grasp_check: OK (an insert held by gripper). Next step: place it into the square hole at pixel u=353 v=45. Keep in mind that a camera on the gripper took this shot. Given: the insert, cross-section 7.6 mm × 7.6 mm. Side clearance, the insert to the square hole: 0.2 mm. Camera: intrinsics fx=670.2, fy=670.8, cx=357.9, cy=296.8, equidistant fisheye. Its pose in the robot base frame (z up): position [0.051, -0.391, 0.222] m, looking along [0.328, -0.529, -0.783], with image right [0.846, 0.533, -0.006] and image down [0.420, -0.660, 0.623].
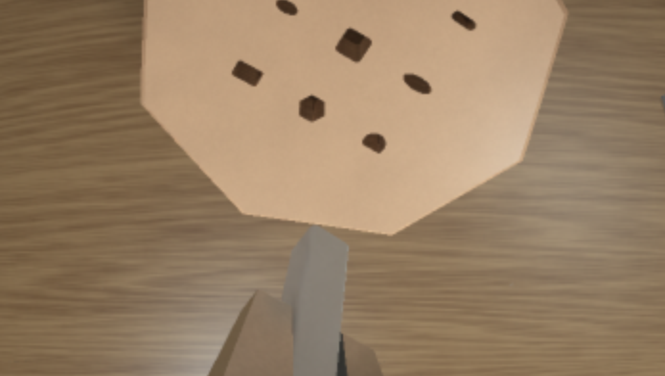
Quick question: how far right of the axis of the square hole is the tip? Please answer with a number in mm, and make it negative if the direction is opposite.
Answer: -3.9

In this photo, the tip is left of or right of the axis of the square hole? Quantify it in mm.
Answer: left, 3.9 mm

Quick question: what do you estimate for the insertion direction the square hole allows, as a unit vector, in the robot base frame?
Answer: [0.00, 0.00, -1.00]

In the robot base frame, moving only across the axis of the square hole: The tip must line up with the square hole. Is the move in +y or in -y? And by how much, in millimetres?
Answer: +y, 10.6 mm

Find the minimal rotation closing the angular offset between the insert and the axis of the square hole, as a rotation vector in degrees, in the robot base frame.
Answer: [0, 2, 0]

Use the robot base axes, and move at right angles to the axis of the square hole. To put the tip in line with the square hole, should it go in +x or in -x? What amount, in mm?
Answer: -x, 1.1 mm

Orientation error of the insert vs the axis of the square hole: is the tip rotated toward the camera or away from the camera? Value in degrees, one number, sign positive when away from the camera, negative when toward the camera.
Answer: 1

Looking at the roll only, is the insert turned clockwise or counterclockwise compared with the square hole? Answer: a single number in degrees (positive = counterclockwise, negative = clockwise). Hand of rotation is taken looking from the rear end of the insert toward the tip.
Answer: -3

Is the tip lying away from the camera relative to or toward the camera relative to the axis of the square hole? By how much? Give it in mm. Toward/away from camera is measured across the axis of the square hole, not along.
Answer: away, 9.9 mm

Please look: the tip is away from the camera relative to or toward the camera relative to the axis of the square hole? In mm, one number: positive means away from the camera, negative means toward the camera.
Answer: 9.9

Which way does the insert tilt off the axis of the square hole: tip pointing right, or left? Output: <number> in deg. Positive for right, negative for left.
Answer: 2

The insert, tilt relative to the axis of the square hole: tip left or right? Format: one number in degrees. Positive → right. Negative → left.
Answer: 2

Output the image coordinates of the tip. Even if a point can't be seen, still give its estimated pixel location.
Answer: [320, 248]

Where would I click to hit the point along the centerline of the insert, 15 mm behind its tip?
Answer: [311, 303]

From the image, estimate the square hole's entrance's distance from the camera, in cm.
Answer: 18.5 cm

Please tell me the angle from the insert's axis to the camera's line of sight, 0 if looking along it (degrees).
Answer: 34°

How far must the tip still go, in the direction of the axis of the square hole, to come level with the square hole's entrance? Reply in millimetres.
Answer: 83.8 mm

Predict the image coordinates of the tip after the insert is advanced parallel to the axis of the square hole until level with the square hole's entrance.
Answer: [336, 77]
